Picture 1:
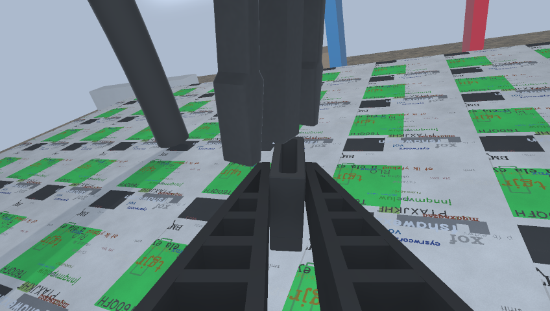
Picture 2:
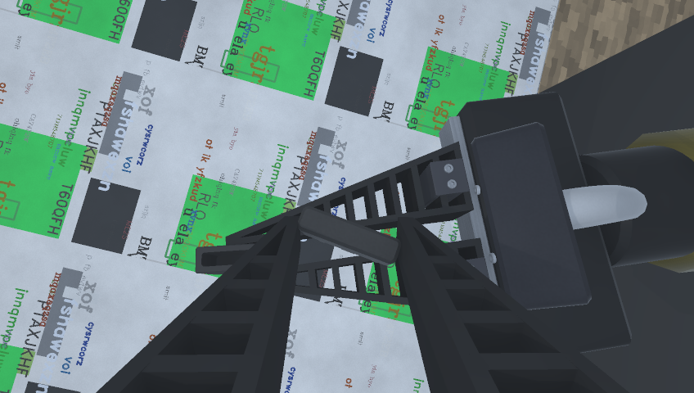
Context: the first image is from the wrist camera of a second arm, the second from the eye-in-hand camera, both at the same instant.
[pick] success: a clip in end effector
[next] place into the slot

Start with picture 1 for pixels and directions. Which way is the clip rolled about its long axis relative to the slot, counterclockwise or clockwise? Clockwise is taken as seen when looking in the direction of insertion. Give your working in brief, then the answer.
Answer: Across its leading end, its midline runs from (266, 136) to (292, 140)
Matched to the slot, that would run from (264, 137) to (293, 138)
So it's rolled about 25° clockwise
Answer: clockwise
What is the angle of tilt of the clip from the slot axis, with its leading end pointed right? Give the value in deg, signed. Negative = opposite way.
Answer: 0
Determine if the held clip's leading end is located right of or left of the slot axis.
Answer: left
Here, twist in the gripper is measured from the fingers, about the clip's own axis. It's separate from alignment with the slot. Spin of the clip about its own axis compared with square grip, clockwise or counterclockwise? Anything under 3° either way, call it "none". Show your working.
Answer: Across its leading end, its midline runs from (266, 136) to (292, 140)
Square in the fingers, that would run from (264, 137) to (293, 139)
So it's rolled about 21° clockwise
Answer: clockwise
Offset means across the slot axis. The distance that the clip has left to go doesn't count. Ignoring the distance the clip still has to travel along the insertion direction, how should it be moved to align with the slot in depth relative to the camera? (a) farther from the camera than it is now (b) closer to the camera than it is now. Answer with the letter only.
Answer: a
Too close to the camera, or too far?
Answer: Too close.
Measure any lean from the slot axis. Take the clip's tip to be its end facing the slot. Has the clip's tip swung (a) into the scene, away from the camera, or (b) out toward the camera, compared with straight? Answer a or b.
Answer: b
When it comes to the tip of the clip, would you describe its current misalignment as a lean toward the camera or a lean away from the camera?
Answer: Toward
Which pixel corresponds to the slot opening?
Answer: (288, 153)
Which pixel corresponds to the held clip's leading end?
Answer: (279, 138)
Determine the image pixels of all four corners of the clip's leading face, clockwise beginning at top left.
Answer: (222, 159), (296, 120), (318, 123), (251, 167)
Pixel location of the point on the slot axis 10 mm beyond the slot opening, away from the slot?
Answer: (289, 129)
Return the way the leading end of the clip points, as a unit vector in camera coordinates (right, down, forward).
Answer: [-0.01, 0.93, 0.37]
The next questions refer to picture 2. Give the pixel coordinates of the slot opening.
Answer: (233, 257)
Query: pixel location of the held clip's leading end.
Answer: (349, 246)
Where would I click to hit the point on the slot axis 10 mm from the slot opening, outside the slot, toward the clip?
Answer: (228, 256)
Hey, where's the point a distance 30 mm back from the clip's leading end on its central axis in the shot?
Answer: (349, 237)
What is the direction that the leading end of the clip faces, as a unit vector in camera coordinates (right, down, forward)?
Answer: [0.02, 0.22, 0.97]
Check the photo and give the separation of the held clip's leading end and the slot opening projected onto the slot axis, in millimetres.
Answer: 28.9 mm
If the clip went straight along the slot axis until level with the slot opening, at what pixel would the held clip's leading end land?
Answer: (345, 251)
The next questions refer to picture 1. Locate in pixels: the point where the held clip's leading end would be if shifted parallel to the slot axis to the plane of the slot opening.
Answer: (278, 259)
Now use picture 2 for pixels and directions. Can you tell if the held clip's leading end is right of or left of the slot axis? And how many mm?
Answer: right, 52.8 mm
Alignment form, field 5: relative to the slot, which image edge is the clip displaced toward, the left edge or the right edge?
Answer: Right edge
